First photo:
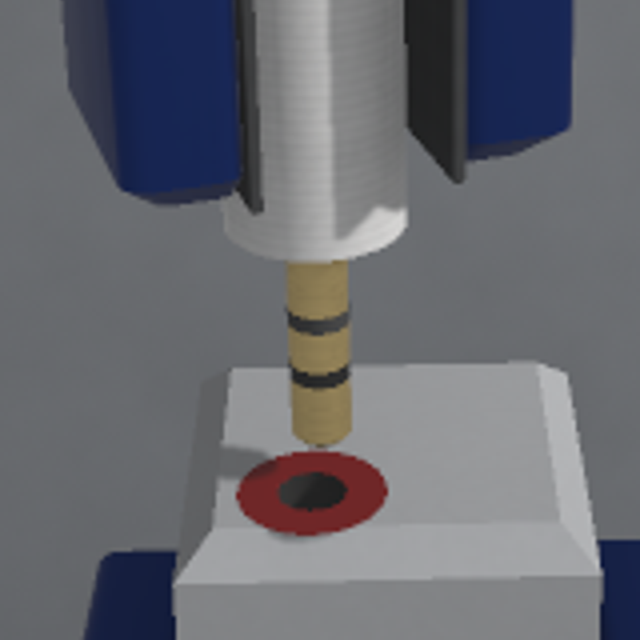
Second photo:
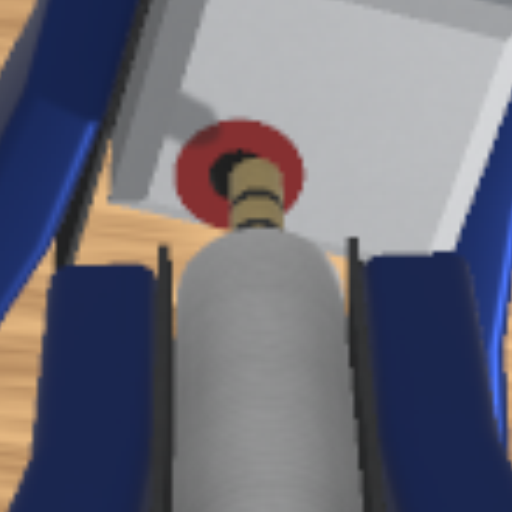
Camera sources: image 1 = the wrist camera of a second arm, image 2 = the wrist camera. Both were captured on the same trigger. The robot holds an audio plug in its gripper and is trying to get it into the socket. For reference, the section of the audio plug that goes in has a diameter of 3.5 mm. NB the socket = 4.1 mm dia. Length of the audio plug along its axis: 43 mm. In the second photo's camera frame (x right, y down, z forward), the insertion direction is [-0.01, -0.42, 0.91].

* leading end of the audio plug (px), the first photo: (322, 436)
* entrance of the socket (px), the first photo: (312, 492)
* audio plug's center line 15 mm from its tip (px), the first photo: (314, 204)
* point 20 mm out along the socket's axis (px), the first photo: (301, 179)
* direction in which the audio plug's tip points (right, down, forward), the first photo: [0.00, 0.91, 0.42]
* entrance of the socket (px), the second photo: (239, 175)
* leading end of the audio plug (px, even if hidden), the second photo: (255, 177)
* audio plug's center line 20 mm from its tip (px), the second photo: (262, 357)
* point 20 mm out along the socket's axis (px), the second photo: (243, 351)
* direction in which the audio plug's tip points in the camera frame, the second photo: [-0.01, -0.42, 0.91]
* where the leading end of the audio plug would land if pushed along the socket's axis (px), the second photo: (254, 156)
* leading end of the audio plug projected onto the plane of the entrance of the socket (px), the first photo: (323, 475)

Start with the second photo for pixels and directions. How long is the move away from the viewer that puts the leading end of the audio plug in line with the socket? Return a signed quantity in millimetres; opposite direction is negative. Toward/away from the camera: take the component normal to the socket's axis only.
1.5

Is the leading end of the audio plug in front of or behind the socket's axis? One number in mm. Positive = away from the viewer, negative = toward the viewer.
-1.5
